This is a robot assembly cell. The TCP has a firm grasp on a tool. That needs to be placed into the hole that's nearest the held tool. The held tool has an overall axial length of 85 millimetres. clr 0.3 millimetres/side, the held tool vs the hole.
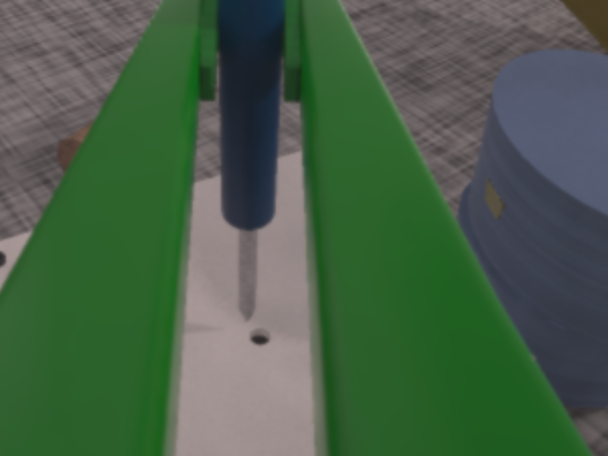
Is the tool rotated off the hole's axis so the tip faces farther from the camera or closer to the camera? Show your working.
Tip at (246, 321)
50 mm back along its center line: (249, 130)
If it were straight, that would be at (258, 98)
The difference has a component of 29.4 px closer to the camera
At about 3.83 px/mm, that's 29.4 / 3.83 = 7.7 mm
Its tail end leans asin(7.7 / 50) = 9° that way, so its tip points farther from the camera
Final answer: Farther
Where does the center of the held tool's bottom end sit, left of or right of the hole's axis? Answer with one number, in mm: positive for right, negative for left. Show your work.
Tip at (246, 321), hole at (259, 336)
Gap along the axis ≈ 2.8 mm
Pushed straight in, it lands at (246, 331)
Its miss has a component of 13.8 px left
Scale that way ≈ 5.38 px/mm
Offset = 13.8 / 5.38 = 2.6 mm
Final answer: -2.6
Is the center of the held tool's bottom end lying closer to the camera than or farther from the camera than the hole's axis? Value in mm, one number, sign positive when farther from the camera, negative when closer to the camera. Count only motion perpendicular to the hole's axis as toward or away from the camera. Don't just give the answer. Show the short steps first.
Tip at (246, 321), hole at (259, 336)
Gap along the axis ≈ 2.8 mm
Pushed straight in, it lands at (246, 331)
Its miss has a component of 4.0 px farther from the camera
Scale that way ≈ 4.21 px/mm
Offset = 4.0 / 4.21 = 1.0 mm
Final answer: +1.0
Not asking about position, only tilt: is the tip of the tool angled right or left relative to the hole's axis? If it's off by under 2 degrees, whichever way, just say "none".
none
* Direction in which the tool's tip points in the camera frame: [0.00, 0.75, 0.67]
